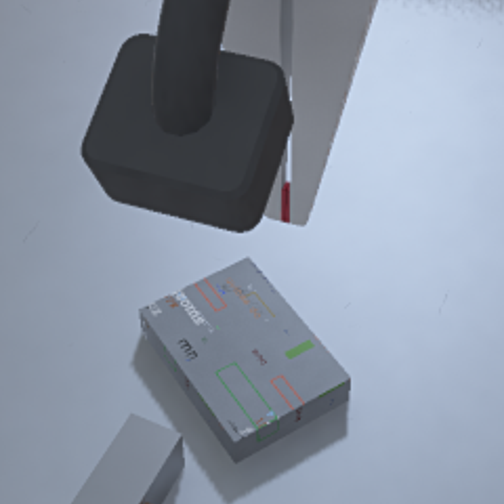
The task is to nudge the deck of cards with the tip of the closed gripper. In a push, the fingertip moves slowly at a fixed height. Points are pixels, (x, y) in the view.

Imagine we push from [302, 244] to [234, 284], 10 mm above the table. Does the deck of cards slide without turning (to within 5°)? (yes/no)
no
